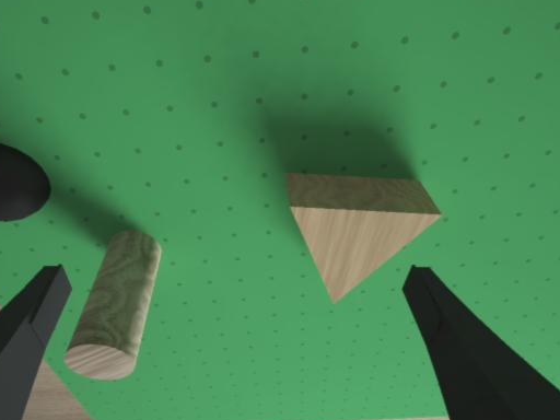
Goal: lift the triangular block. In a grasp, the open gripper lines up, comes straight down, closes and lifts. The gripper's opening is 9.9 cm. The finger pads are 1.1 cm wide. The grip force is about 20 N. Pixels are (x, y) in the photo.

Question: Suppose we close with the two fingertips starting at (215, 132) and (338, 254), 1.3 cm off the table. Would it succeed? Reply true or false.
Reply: false
